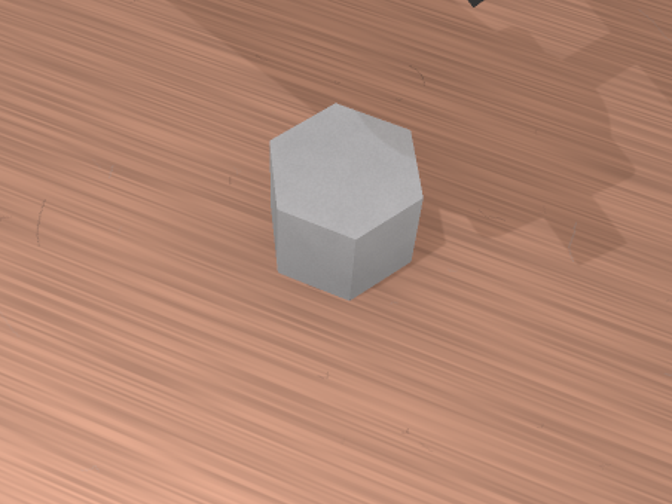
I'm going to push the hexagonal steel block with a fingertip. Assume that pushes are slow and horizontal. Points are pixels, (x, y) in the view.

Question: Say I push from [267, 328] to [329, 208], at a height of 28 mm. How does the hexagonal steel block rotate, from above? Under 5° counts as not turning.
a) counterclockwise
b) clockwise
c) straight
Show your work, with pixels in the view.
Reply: In the view, it goes mostly up.
The center of mass is at [342, 203]. Projected to the push's height, it's at [344, 183].
The push's line passes through the center of mass.
Pushing up, through the center of mass, slides it with almost no turn.
Answer: c
